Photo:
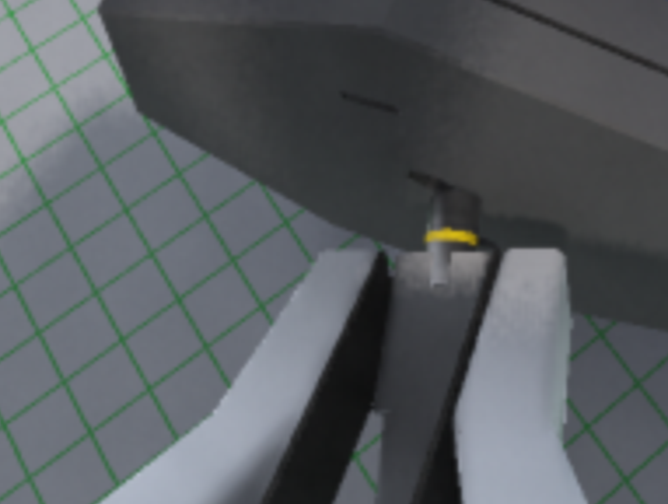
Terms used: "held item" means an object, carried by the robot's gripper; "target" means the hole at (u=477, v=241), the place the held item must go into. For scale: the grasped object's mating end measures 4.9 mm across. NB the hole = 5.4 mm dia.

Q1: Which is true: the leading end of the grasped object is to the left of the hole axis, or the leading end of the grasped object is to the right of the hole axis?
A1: Left
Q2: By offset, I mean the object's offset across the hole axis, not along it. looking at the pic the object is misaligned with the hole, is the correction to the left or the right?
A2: to the right
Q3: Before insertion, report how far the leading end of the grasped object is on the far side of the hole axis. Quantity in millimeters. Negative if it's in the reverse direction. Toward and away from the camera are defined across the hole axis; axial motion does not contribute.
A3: -20.5
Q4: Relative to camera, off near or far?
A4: Near
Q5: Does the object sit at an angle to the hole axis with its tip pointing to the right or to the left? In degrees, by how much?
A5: 15° left
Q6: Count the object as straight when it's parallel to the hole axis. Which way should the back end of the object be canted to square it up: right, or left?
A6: It should be canted left.
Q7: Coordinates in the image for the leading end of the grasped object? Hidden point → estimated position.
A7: (456, 197)
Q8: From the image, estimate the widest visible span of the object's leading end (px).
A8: 50
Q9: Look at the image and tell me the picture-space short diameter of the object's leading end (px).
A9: 15
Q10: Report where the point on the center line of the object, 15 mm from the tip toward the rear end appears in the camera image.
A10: (436, 355)
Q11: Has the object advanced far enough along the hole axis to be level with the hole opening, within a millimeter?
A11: Yes
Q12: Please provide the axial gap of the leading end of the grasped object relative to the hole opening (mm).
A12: 0.8
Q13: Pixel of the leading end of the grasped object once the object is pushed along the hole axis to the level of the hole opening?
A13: (460, 190)
